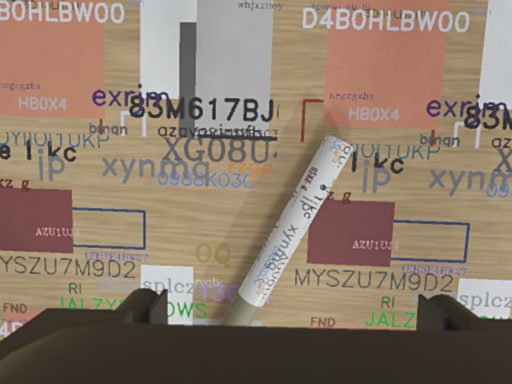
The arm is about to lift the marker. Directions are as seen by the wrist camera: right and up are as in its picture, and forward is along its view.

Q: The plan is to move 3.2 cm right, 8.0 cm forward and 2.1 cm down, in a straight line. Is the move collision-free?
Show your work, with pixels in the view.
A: Path of the gripper's tip: [291, 313] to [331, 299]
Height above the table: 8.0 cm to 0.3 cm
After 7.3 cm, a finger hits the marker at [247, 308].
Answer: No.
